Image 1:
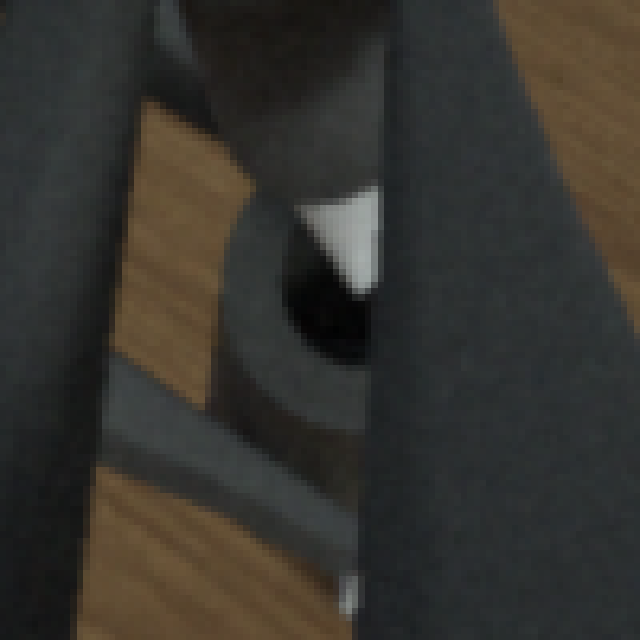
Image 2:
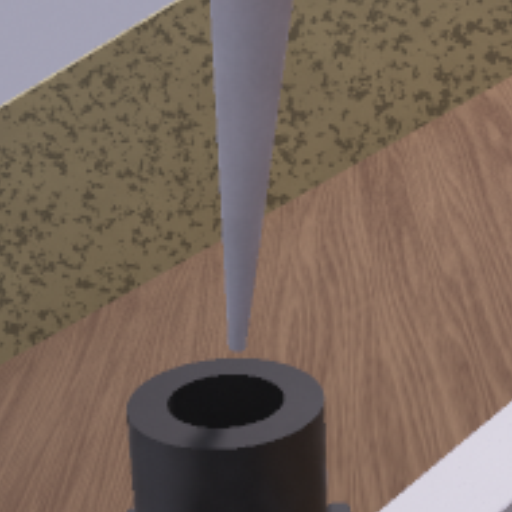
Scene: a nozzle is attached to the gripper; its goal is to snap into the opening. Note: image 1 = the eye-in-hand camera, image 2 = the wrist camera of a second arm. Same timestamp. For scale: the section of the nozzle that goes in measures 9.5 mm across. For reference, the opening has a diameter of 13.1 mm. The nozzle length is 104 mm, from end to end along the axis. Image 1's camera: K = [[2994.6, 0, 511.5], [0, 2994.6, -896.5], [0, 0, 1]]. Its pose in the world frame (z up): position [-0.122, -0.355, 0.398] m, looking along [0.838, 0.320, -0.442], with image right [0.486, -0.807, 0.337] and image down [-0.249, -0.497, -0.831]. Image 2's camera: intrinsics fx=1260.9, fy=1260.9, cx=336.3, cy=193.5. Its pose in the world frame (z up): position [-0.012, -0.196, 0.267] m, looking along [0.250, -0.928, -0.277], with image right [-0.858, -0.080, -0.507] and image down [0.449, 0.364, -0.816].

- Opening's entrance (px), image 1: (363, 279)
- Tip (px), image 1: (360, 277)
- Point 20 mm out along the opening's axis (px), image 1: (383, 208)
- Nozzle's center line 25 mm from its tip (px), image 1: (341, 194)
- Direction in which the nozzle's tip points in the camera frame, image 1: [0.01, 0.55, 0.83]
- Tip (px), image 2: (237, 347)
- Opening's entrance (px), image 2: (225, 400)
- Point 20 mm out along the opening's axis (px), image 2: (216, 231)
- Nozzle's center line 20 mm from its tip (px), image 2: (244, 179)
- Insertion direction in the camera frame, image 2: [0.02, 0.95, 0.30]
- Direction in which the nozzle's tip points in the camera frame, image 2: [-0.07, 0.92, 0.38]
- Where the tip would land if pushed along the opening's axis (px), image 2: (239, 399)
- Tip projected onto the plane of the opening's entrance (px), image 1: (355, 298)

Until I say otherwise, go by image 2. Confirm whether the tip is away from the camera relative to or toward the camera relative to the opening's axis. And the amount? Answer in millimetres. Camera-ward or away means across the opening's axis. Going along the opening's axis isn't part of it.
0 mm

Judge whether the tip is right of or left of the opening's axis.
Right

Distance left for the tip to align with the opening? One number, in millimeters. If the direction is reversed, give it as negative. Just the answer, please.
2

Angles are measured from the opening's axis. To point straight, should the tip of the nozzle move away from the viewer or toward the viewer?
toward

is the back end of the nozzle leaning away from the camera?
no

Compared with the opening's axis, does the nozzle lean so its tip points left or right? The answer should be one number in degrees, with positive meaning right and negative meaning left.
-5

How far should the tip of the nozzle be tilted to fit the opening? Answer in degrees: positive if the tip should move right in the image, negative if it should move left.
+5°
